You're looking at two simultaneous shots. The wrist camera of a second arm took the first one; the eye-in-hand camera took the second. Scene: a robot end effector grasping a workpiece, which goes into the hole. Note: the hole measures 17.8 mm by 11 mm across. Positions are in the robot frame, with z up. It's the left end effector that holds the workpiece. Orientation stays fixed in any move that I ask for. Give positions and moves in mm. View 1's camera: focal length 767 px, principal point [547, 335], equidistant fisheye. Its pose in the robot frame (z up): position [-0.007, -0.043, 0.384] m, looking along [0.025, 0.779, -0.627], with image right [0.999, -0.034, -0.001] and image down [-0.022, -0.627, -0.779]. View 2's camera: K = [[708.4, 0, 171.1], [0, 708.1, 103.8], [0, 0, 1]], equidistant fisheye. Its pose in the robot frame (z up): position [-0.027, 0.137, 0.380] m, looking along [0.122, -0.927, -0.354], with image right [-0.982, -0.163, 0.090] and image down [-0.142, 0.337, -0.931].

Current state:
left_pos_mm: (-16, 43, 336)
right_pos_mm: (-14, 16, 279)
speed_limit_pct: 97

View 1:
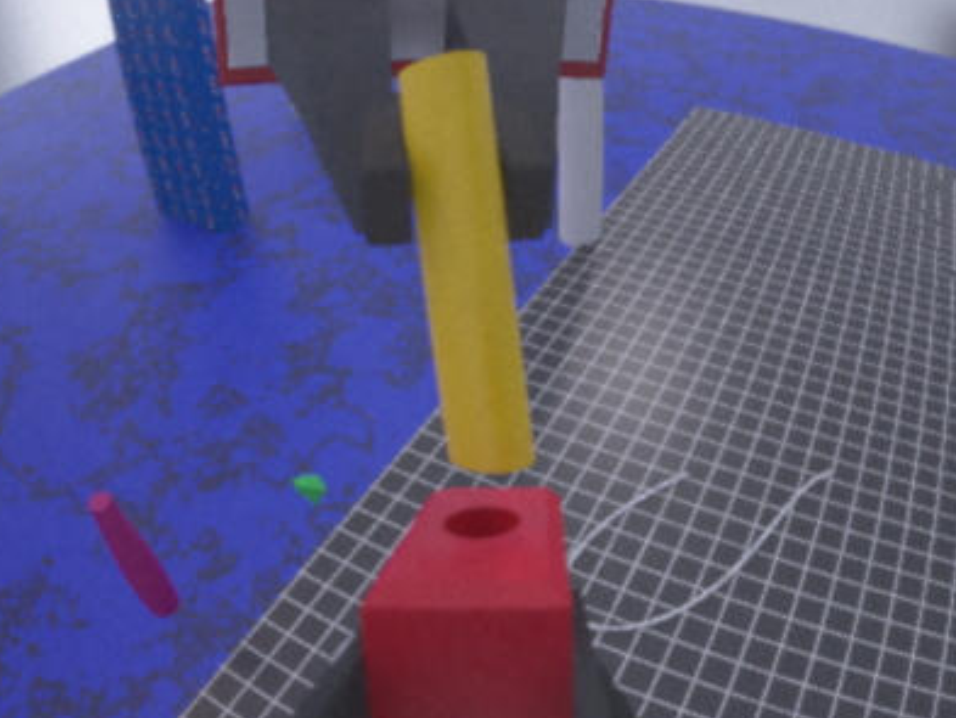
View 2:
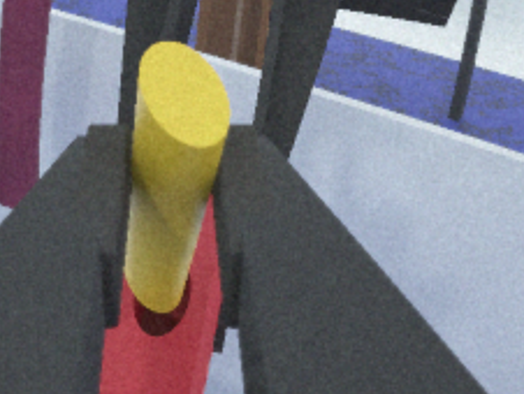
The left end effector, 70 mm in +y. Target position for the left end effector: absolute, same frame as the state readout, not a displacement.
(-16, 113, 336)
